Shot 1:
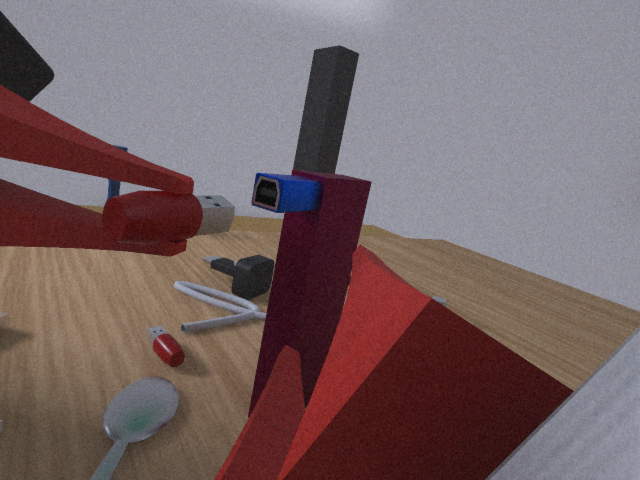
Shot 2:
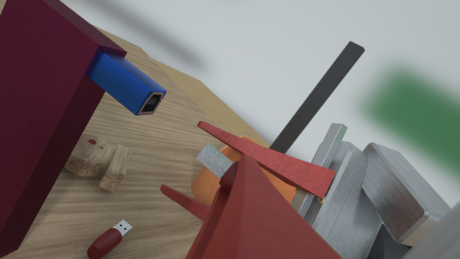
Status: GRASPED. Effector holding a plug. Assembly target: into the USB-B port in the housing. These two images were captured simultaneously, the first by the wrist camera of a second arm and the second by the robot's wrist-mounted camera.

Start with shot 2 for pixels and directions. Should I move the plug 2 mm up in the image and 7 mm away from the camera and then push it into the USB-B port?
Not yet. That move goes the wrong way. Roll the plug 18 deg counterclockwise, as seen from its back end. Move the plug 2 mm up in the image and 7 mm toward the camera. Then guide it straight in.
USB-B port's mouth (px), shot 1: [266, 192]
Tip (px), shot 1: [224, 212]
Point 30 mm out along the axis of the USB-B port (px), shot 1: [196, 191]
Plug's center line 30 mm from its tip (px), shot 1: [116, 219]
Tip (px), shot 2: [204, 150]
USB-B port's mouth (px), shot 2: [152, 103]
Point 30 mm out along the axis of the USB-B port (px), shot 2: [215, 152]
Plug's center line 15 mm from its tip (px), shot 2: [234, 176]
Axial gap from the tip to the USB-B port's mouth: 25 mm
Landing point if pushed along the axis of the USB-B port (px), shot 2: [154, 111]
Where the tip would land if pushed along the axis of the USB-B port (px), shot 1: [278, 209]
